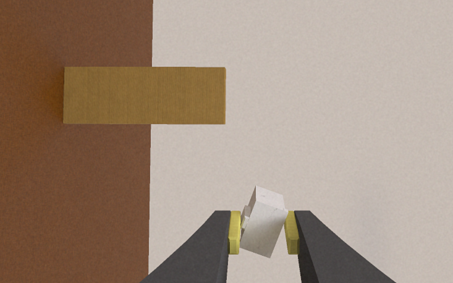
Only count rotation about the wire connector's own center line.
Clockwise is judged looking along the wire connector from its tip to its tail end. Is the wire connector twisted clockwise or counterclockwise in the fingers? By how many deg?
20° counterclockwise
